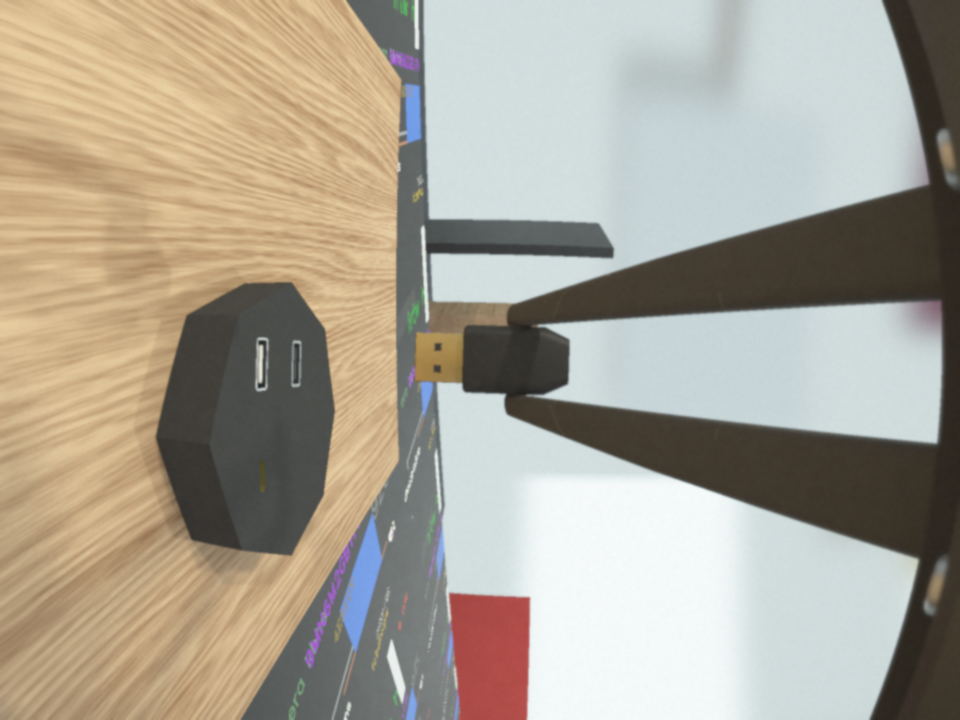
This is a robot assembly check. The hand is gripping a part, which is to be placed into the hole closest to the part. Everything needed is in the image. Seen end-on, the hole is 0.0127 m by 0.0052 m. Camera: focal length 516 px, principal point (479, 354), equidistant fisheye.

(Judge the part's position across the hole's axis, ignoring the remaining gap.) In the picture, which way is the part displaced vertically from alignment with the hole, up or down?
Up
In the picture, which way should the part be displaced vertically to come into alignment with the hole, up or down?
Down
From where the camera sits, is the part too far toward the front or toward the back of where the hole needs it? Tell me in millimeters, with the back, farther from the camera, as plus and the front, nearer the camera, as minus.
+4.7 mm
